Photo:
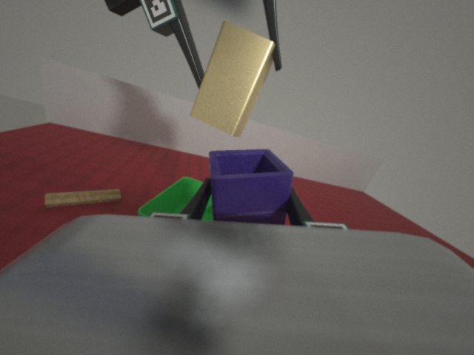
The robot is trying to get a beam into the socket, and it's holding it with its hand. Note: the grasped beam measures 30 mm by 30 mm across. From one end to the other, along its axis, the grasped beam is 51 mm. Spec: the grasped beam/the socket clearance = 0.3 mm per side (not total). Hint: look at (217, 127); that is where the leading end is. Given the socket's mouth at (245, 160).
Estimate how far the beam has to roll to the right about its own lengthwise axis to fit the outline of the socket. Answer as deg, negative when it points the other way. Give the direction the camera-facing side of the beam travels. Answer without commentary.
21

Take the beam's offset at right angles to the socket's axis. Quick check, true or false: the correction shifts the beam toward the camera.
True

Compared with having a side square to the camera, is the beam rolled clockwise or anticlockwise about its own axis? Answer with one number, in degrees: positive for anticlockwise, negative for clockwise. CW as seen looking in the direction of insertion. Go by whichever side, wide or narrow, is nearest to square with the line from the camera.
-14

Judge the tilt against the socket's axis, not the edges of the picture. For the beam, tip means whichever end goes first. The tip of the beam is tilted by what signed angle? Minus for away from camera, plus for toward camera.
+10°

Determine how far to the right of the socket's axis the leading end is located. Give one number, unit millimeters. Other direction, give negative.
-17

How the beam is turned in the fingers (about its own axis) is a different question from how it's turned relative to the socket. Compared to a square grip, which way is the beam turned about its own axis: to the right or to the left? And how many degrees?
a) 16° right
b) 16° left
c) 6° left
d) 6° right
d

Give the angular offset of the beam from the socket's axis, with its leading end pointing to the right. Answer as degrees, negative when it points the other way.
-24

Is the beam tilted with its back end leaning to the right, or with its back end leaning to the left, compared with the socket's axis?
Right
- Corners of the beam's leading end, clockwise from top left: (188, 115), (204, 120), (240, 137), (234, 136)
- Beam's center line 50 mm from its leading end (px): (249, 48)
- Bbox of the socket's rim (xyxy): [217, 151, 281, 173]
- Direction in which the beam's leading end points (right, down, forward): [-0.41, 0.88, 0.25]
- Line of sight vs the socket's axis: 69°
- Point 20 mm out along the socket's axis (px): (247, 124)
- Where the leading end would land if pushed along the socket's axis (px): (218, 146)
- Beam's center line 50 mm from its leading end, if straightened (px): (214, 33)
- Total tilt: 26°
